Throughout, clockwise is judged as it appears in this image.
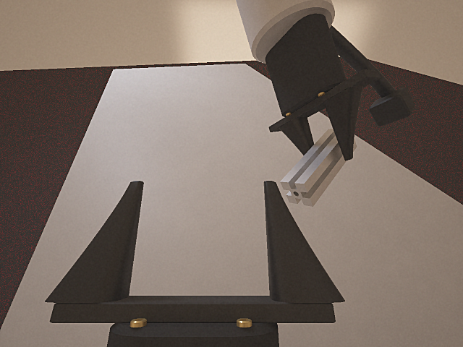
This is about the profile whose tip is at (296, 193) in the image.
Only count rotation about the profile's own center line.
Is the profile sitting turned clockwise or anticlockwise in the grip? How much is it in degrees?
clockwise, 16°

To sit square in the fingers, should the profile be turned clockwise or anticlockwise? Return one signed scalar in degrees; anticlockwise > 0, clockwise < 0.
16
